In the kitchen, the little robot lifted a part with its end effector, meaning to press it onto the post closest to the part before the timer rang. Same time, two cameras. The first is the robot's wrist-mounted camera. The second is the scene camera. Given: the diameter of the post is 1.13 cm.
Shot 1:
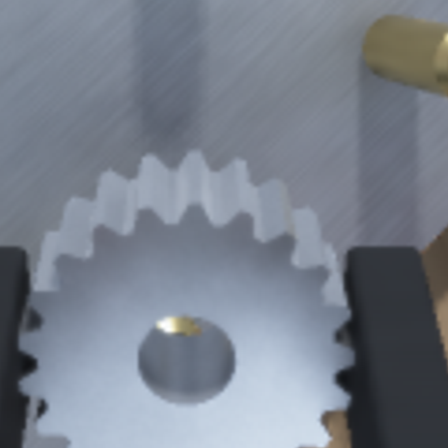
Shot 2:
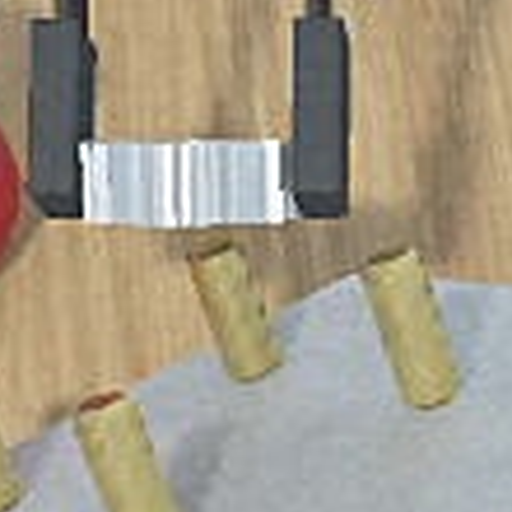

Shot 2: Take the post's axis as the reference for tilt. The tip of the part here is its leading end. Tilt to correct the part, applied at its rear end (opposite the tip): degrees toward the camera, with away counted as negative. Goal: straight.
9.2°
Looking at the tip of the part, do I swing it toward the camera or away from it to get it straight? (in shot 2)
Away
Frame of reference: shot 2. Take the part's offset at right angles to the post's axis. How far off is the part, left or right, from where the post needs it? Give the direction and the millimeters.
2.1 mm left
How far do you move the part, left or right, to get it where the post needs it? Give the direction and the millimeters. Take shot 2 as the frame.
2.1 mm right
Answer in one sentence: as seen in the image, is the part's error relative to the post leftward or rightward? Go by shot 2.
Its error is leftward.
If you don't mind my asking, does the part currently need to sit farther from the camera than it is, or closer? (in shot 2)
farther
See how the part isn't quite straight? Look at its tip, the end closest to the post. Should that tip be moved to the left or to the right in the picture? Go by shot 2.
Right
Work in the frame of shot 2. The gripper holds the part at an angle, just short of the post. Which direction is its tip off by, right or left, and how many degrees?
Left, 18.4 degrees
